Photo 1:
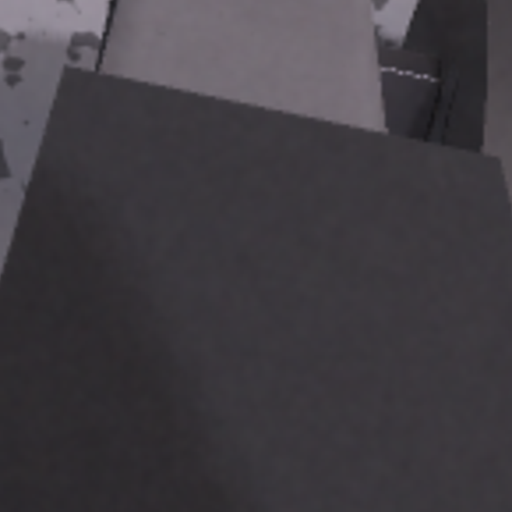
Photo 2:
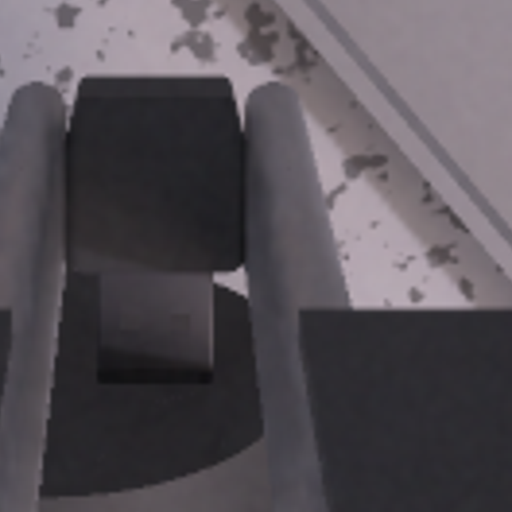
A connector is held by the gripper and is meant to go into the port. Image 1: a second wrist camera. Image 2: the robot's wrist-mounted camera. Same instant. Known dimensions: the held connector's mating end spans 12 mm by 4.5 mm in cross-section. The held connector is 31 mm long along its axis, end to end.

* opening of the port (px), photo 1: [439, 128]
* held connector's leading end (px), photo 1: [425, 126]
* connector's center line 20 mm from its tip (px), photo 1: [213, 80]
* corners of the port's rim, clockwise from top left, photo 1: [453, 56], [459, 81], [424, 201], [420, 172]
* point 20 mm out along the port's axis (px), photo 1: [228, 83]
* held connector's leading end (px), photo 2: [155, 361]
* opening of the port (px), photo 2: [155, 372]
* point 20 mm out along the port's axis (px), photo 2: [155, 197]
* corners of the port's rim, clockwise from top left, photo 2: [97, 361], [212, 361], [213, 383], [96, 383]
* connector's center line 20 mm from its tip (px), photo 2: [155, 185]
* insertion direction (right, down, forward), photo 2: [0.00, 0.96, 0.26]
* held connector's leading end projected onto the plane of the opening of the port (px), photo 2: [155, 372]
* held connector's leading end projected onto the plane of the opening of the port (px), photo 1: [439, 129]

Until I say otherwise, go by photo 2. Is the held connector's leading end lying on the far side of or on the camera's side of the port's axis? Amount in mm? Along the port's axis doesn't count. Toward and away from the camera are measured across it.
0.1 mm to the camera's side
